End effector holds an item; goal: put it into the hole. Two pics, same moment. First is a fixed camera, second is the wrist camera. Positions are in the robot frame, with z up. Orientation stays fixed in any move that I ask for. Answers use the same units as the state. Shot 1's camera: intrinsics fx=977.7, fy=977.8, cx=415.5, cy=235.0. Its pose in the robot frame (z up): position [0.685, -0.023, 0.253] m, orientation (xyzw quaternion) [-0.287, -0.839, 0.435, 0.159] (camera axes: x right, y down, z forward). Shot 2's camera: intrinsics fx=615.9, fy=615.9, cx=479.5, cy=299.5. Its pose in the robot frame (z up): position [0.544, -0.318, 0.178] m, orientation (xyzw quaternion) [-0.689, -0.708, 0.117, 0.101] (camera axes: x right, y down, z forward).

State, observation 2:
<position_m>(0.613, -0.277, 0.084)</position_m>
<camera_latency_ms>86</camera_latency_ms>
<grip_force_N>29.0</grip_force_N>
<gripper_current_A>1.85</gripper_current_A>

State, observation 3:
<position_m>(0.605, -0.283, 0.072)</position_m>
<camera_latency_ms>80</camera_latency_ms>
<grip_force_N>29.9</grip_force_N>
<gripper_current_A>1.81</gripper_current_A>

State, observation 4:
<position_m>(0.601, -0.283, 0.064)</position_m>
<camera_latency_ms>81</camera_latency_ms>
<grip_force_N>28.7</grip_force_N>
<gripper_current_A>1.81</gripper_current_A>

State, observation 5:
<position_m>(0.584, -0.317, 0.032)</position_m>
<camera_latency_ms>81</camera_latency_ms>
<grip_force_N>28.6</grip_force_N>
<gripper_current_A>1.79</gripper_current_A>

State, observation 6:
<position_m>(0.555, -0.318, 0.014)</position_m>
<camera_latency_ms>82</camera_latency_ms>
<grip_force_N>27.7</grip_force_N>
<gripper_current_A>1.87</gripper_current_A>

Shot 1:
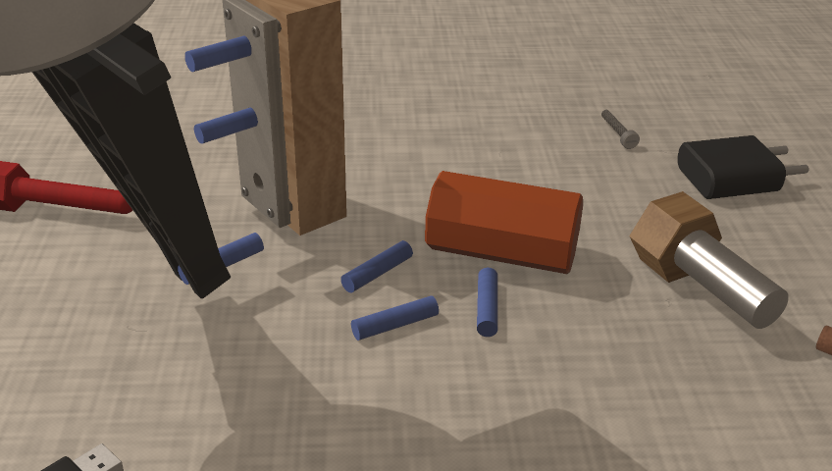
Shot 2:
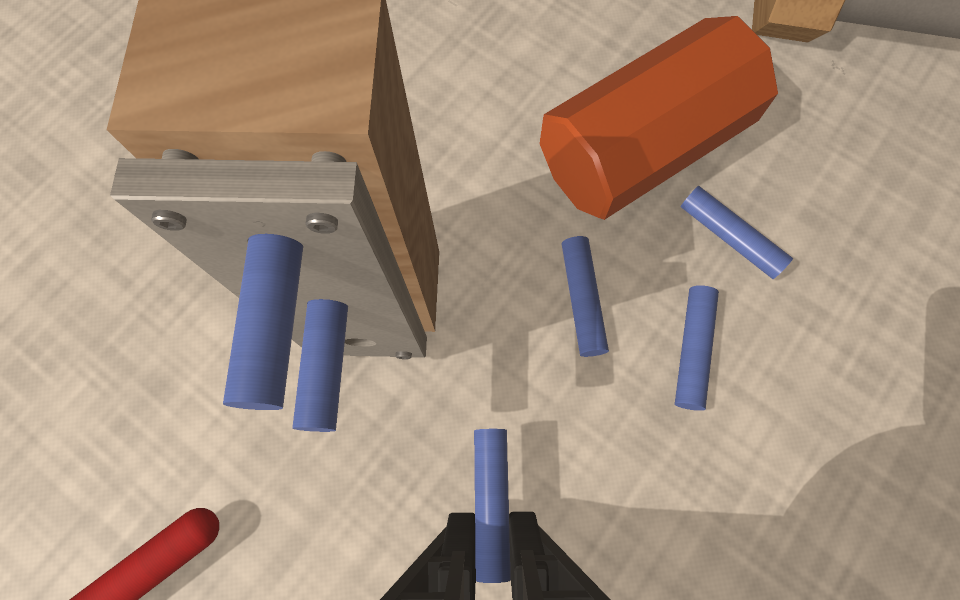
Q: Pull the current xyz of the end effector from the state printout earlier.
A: (0.555, -0.318, 0.014)
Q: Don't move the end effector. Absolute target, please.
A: (0.555, -0.318, 0.014)
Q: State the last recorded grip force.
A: 27.7 N
